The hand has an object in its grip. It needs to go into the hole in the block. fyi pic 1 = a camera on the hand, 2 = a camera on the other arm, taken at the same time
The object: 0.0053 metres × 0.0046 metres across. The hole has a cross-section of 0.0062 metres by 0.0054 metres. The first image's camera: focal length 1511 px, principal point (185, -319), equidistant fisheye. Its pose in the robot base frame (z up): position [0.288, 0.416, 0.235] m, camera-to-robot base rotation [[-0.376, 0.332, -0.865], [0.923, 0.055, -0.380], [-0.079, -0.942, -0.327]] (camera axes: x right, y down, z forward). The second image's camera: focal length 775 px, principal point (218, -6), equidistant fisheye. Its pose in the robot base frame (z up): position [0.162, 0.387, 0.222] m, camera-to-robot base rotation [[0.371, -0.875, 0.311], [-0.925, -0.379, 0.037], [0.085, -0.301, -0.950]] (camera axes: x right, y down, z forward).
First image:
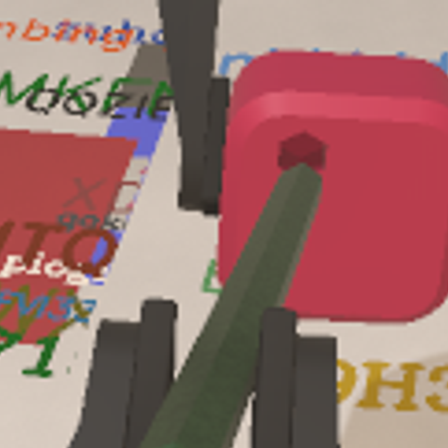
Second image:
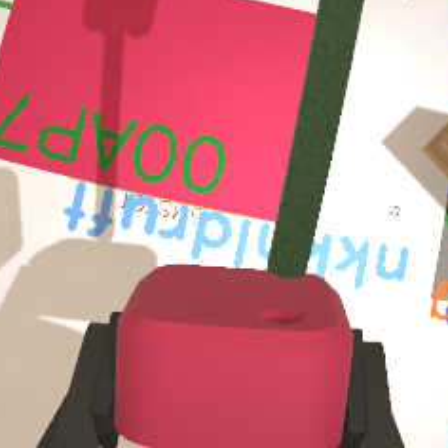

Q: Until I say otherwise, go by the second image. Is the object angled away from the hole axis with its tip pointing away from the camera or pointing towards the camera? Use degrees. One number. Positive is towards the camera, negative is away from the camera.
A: -12

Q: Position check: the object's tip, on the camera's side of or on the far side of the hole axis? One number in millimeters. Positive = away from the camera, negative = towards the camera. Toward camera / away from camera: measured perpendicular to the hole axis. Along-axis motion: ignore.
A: +1

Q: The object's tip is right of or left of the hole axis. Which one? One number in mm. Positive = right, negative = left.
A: 0

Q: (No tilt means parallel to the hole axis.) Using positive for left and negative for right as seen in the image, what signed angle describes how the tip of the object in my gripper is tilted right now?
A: 7°

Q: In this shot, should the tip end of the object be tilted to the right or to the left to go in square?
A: It should be tilted to the right.
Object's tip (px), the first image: (301, 185)
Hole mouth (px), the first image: (302, 155)
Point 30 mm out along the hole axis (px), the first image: (304, 280)
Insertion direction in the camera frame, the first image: [0.06, -0.10, 0.99]
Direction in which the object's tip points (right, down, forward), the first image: [0.16, 0.12, 0.98]
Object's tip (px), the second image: (285, 270)
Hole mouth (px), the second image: (281, 316)
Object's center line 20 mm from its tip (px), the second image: (319, 114)
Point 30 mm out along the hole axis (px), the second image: (299, 68)
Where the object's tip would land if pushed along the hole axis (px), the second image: (282, 313)
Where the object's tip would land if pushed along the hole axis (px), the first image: (300, 164)

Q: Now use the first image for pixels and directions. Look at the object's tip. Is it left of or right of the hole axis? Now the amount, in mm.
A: 0 mm

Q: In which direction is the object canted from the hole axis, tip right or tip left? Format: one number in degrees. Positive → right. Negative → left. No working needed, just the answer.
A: +5

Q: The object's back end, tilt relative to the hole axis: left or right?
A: Left
